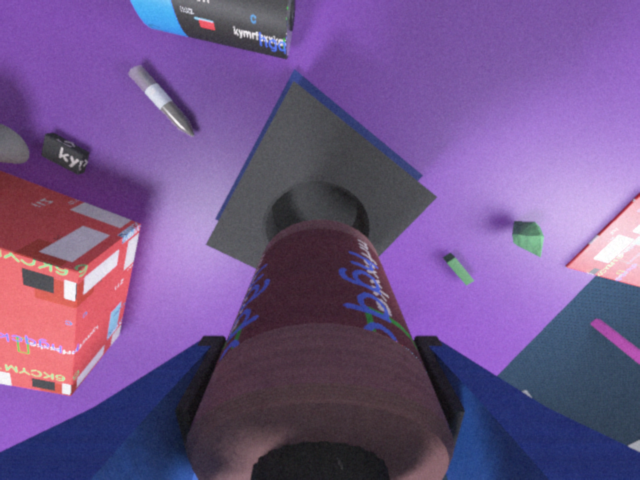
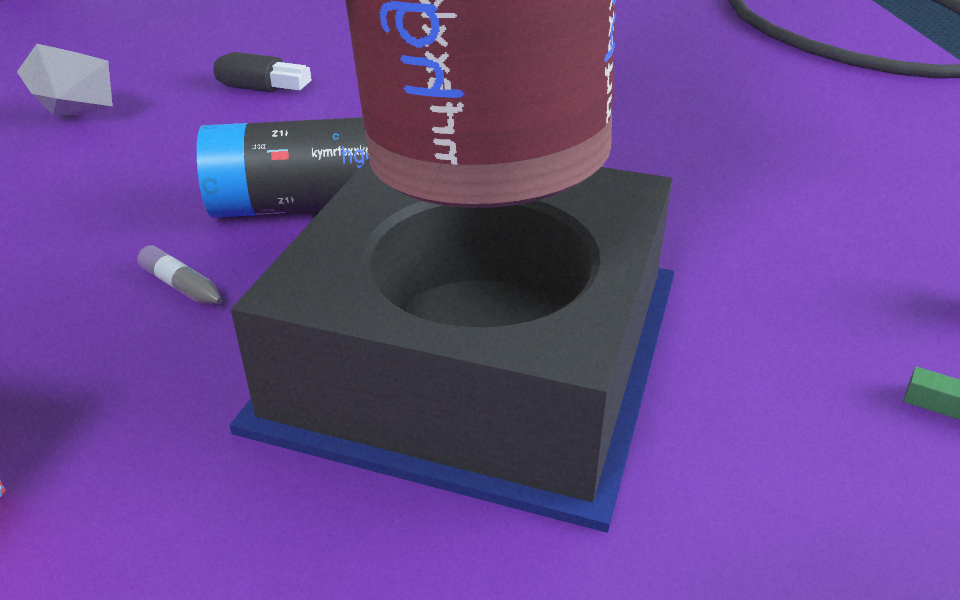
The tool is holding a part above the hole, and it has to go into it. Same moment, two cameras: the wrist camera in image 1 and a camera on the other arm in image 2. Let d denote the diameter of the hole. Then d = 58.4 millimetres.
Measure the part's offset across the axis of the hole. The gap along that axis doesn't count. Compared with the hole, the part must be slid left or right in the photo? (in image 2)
Left
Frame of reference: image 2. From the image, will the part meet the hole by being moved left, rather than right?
Yes
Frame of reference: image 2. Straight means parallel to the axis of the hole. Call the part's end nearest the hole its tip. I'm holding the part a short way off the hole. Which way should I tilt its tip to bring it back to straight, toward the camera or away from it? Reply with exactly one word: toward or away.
away
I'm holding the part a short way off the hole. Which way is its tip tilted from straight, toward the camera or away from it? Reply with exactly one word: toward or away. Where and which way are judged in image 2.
toward
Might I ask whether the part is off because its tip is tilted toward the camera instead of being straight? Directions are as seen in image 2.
Yes
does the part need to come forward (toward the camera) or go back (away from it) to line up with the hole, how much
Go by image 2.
back, 3.6 mm
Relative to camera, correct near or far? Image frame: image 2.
Far
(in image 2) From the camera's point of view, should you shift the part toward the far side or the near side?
The far side
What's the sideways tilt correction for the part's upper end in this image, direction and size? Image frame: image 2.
Right, 3.4°
